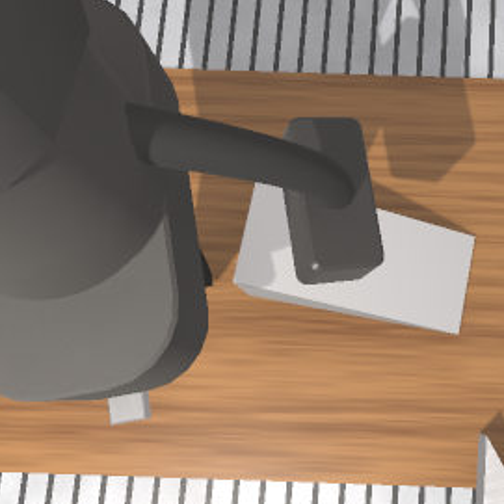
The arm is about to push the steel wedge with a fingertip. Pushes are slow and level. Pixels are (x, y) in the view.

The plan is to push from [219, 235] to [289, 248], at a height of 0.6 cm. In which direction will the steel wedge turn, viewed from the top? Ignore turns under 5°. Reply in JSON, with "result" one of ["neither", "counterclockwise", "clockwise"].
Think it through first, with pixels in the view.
In the view, it goes mostly right.
The center of mass is at [331, 255].
The push's line passes through the center of mass.
Pushing right, through the center of mass, slides it with almost no turn.
Answer: {"result": "neither"}
